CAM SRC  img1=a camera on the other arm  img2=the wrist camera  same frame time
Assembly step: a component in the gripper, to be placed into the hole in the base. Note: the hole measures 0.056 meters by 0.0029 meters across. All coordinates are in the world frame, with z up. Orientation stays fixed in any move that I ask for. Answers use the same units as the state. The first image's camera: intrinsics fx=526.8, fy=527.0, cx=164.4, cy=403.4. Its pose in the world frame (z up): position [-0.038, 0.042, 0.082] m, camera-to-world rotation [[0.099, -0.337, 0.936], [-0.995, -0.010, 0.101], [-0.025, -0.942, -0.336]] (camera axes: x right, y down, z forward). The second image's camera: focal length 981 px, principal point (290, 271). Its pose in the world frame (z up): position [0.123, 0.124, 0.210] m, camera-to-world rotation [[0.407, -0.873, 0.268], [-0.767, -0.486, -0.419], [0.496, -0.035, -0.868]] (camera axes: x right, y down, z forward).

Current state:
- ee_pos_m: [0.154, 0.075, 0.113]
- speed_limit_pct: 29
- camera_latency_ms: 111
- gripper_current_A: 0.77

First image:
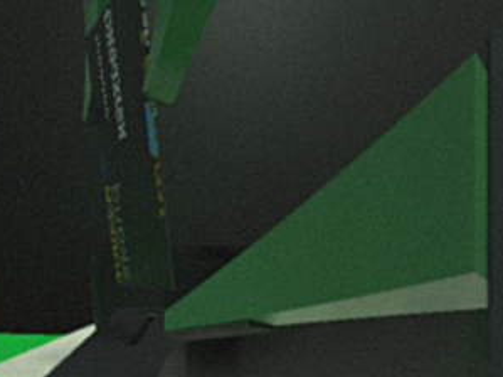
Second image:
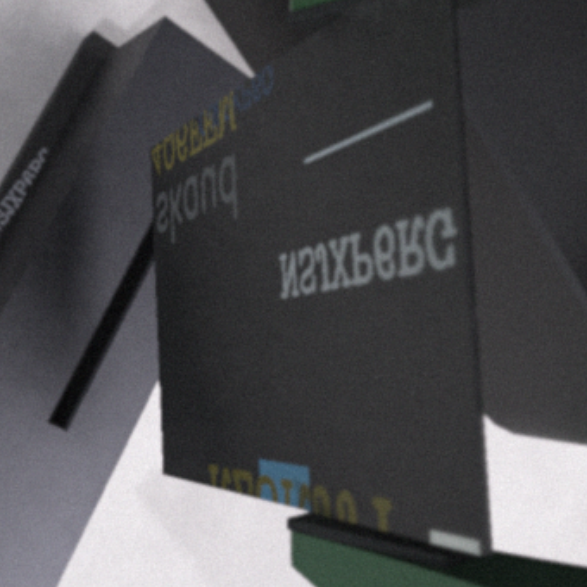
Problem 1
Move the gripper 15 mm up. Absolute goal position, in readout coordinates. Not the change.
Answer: [0.154, 0.075, 0.128]
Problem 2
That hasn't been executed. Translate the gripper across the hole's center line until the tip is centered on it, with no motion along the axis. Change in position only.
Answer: [0.005, 0.001, 0.000]
